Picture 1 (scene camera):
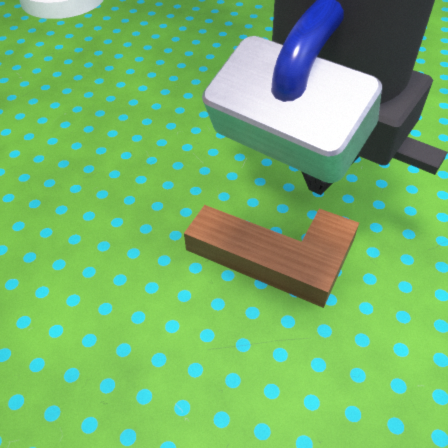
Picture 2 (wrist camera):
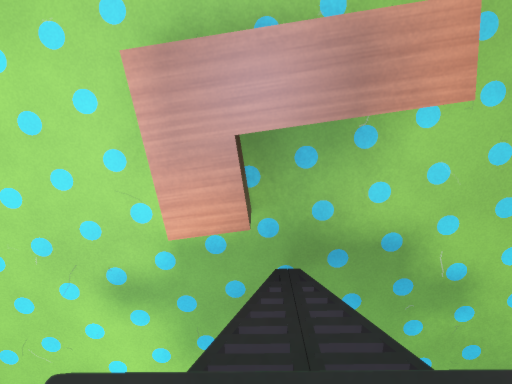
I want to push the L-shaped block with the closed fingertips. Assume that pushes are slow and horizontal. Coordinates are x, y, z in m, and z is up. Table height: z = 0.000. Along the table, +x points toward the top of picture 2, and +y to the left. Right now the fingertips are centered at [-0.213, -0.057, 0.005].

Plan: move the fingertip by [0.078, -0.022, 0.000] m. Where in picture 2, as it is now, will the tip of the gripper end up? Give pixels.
[371, 42]

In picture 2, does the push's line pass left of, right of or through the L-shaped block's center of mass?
Right of it

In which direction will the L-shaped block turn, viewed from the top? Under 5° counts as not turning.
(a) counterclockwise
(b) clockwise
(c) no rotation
a
